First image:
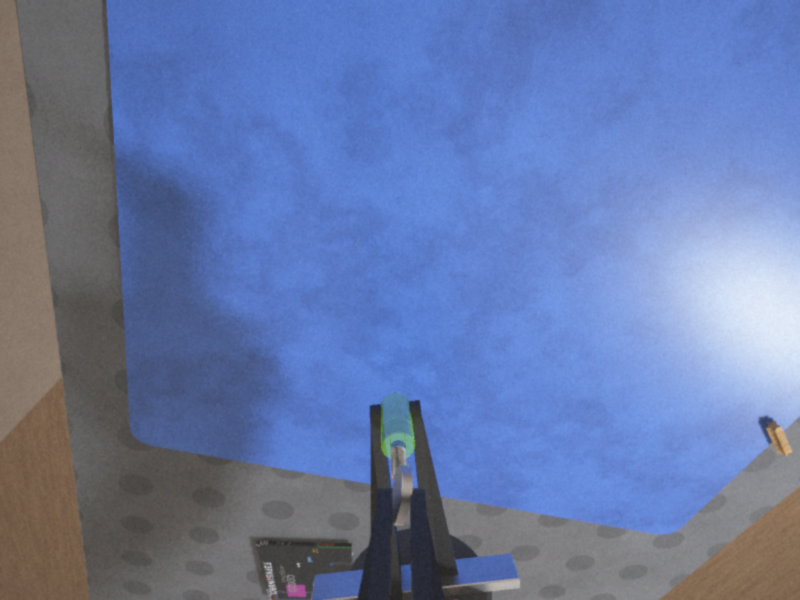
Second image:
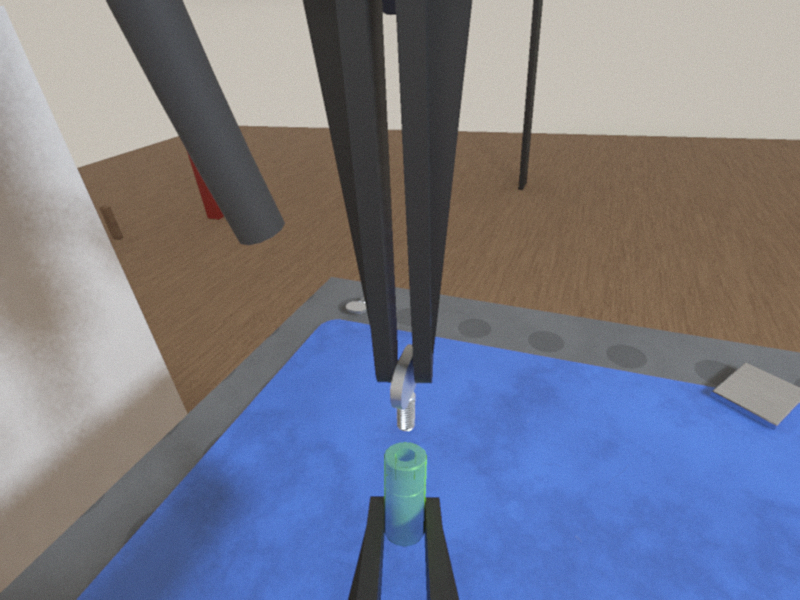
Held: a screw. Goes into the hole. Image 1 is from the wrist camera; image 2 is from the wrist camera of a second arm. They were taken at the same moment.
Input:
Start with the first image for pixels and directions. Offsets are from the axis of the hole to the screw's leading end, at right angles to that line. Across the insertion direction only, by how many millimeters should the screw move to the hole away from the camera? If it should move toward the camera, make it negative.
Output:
+3.7 mm
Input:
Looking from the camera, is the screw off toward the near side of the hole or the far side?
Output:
Near side
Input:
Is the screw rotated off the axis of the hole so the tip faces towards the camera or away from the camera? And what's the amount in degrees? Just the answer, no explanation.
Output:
9.3° towards
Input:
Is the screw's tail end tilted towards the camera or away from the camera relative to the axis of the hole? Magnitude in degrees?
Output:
9.3° away
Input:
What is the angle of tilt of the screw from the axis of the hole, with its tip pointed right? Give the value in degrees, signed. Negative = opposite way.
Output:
-0.2
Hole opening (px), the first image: (398, 446)
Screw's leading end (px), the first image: (397, 450)
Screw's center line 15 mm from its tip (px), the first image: (400, 488)
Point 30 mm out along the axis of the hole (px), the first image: (402, 513)
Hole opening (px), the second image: (405, 454)
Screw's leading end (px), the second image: (405, 425)
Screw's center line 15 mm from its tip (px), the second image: (406, 382)
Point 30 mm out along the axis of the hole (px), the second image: (406, 355)
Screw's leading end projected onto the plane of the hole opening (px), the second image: (405, 446)
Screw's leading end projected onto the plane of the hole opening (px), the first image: (396, 437)
